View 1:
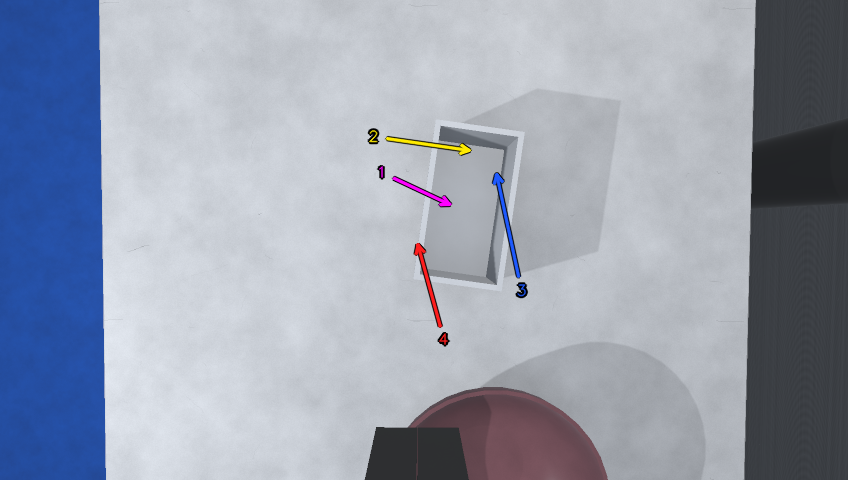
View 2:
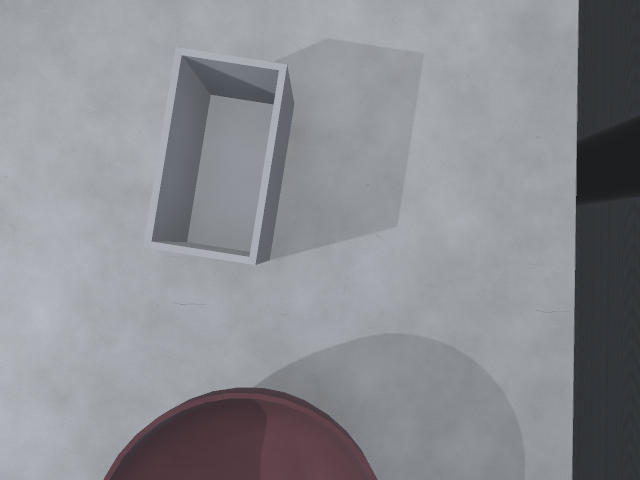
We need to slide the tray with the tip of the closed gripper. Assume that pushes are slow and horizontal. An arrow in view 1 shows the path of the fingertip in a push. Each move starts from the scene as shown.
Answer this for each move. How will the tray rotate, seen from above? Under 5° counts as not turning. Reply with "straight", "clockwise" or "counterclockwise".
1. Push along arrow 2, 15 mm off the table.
clockwise
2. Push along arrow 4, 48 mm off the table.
clockwise
